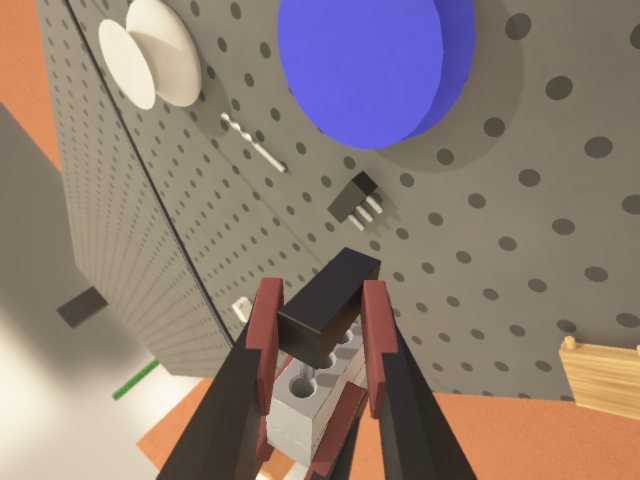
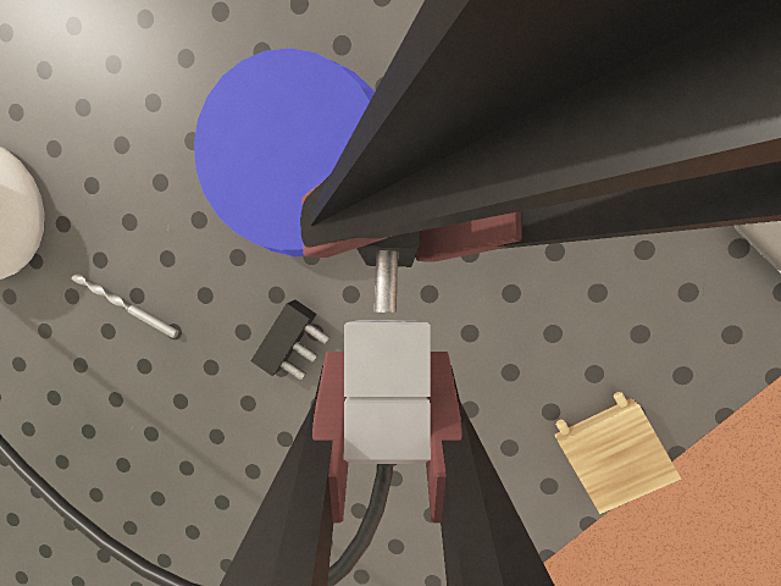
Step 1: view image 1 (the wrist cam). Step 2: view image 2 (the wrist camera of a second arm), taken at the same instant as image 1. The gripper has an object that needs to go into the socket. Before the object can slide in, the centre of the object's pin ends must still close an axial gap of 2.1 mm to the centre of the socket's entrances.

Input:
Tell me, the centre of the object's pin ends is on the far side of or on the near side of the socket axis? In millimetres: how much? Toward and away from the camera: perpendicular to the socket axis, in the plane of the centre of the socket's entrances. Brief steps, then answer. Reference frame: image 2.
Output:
Image 2: leading end at (386, 312), socket at (387, 320)
Image 1: leading end at (327, 347), socket at (323, 358)
Let g be the gap along the axis, d the offset away from image 2's camera, and s the offset to the right in image 2
s ≈ -0.2 mm
In image 2 it looks 2.1 mm out along the axis: 1.0 g + 0.01 d = 2.1
In image 1 it looks 3.4 mm out along the axis: 0.65 g + 0.68 d - 0.35 s = 3.4
Solving: g = 2.1 mm, d = 2.9 mm
Answer: Far side, 2.9 mm
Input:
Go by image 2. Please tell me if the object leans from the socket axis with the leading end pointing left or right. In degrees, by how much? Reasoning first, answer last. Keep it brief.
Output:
Leading end at (386, 312)
10 mm back along its center line: (387, 270)
If it were straight, that would be at (386, 270)
The difference has a component of 1.4 px right
At about 4.13 px/mm, that's 1.4 / 4.13 = 0.3 mm
Its tail end leans asin(0.3 / 10) = 2° that way, so its leading end points left
Answer: Left, 2°
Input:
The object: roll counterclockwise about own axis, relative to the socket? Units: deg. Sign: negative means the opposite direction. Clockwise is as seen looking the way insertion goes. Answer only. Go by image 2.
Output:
-1
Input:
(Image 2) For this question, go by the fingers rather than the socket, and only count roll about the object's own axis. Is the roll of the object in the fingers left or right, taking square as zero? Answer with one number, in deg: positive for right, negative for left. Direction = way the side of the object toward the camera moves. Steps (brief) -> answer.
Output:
Across its leading end, its midline runs from (377, 311) to (395, 312)
Square in the fingers, that would run from (378, 311) to (393, 312)
So it's rolled about 30° left
Answer: -30
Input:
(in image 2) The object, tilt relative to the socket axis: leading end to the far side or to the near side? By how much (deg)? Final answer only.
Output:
0°
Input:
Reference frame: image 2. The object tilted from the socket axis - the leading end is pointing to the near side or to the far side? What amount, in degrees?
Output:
0°
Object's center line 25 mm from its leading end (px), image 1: (334, 288)
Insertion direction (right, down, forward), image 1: [-0.03, 0.85, 0.53]
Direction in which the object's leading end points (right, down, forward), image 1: [-0.06, 0.83, 0.55]
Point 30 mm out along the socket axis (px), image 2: (387, 194)
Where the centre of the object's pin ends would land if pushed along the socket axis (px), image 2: (386, 320)
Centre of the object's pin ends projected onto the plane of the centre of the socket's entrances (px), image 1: (327, 352)
